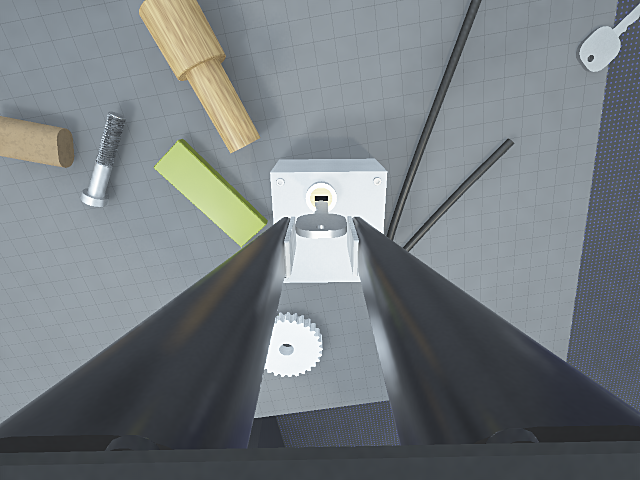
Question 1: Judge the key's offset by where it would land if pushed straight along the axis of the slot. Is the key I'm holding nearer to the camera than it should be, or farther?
It's nearer than it should be.

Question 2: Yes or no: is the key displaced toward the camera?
Yes

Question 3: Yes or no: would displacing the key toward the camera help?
No
